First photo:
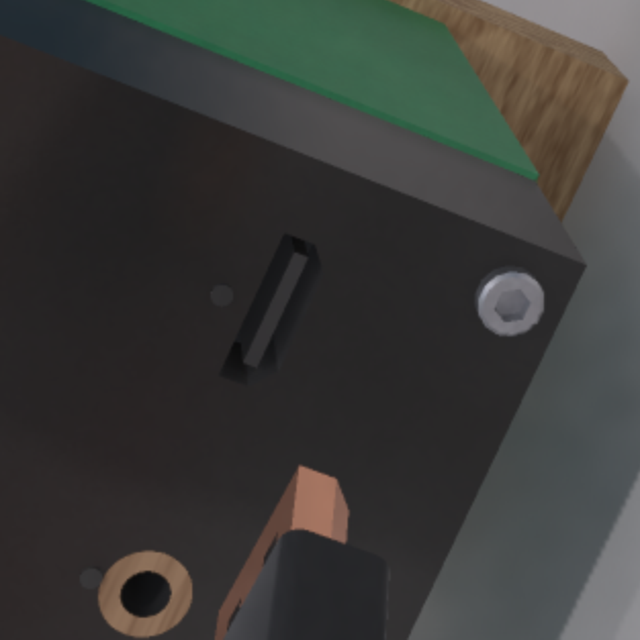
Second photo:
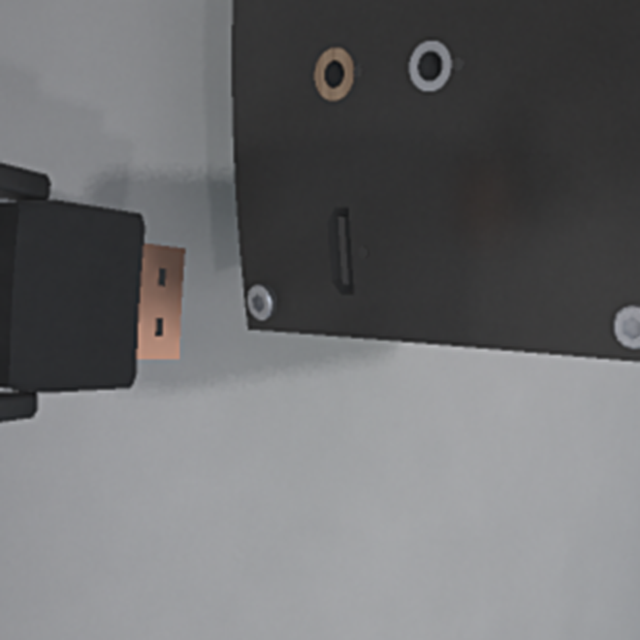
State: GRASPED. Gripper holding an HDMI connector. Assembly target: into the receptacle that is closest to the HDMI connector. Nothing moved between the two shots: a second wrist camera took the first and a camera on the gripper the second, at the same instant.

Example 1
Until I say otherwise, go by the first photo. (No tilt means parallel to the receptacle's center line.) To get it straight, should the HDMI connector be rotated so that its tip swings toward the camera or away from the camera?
Away from the camera
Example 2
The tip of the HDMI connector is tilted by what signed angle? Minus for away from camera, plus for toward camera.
+12°
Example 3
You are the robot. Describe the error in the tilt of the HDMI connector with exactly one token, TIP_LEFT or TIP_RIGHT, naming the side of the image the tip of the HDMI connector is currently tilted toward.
TIP_RIGHT
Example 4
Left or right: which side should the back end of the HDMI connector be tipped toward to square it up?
Right
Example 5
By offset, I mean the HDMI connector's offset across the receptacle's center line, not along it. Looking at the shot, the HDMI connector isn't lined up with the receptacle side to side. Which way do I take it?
Right
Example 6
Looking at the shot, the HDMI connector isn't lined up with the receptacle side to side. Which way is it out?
Left
